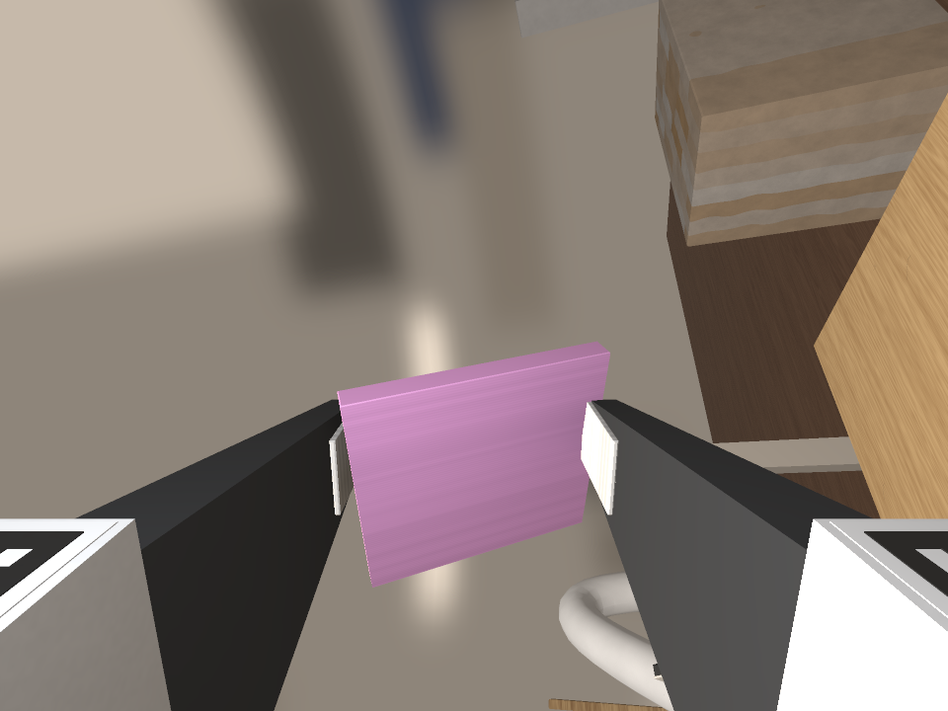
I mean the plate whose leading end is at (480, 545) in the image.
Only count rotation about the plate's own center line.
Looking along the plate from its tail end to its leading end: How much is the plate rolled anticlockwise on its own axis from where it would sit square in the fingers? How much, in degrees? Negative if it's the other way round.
20

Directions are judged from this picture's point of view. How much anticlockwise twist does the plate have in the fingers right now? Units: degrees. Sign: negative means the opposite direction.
20
